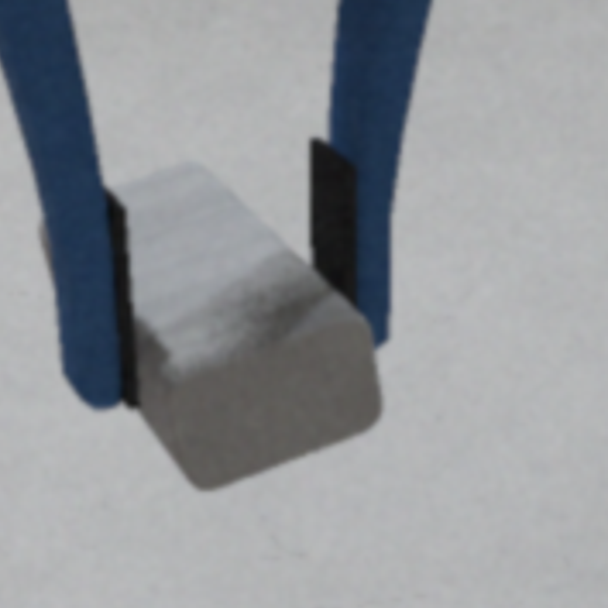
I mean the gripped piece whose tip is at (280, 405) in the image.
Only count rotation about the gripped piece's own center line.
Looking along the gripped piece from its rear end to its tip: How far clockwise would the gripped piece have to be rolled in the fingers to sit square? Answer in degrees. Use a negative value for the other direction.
-10

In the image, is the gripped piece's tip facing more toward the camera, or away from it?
Toward
